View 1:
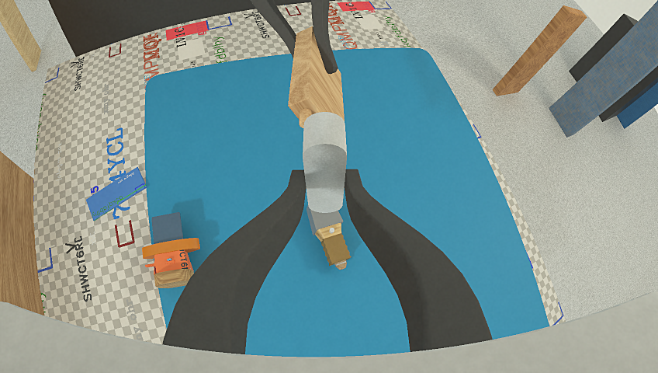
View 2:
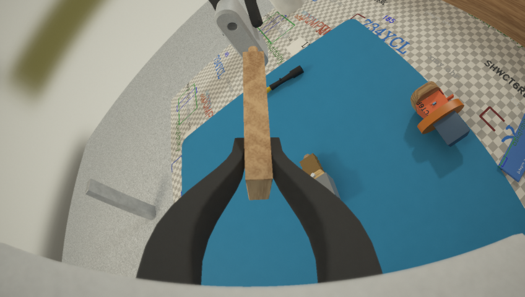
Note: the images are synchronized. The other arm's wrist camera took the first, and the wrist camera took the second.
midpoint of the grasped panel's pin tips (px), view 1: [319, 143]
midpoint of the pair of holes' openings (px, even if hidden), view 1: [322, 150]
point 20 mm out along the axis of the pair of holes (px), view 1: [322, 116]
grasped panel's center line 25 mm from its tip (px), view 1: [319, 107]
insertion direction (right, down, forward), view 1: [0.02, 0.87, -0.49]
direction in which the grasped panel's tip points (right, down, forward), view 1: [0.02, 0.83, -0.55]
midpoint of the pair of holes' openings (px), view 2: [243, 42]
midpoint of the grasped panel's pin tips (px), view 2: [253, 64]
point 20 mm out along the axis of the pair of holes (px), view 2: [242, 64]
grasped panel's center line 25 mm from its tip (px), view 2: [254, 97]
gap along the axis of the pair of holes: 0.0118 m
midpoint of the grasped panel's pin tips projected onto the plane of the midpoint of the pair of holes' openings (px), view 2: [253, 51]
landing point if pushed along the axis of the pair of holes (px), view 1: [319, 164]
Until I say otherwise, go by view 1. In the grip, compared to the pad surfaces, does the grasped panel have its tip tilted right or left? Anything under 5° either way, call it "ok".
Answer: ok
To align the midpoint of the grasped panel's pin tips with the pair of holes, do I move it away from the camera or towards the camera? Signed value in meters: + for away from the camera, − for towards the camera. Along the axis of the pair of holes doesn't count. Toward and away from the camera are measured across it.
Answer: -0.0100
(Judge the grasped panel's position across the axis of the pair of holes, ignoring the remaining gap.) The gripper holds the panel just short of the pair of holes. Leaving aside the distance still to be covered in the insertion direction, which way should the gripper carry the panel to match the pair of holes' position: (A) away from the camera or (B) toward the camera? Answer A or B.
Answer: B
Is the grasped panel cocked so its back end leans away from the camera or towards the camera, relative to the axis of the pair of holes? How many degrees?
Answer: 4° away
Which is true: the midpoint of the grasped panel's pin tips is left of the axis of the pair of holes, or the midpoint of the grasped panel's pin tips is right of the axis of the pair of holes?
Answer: left
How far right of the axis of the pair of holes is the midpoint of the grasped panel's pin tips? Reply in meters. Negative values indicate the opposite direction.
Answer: -0.0015
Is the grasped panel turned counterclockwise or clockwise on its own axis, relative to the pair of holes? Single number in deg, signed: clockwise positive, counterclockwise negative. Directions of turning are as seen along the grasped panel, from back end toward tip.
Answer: 26
